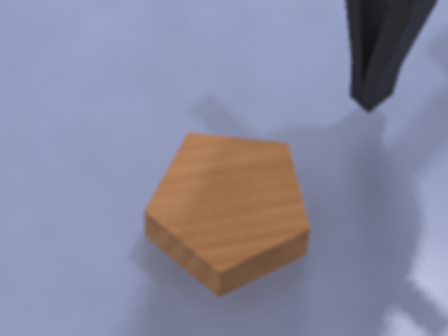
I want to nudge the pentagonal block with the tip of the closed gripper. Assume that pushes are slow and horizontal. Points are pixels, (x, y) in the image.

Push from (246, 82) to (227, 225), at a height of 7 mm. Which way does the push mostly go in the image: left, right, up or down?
down

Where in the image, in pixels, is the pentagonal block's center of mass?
(229, 209)

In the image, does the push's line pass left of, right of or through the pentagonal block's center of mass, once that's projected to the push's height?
Through it

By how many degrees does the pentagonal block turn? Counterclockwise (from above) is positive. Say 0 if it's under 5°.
0
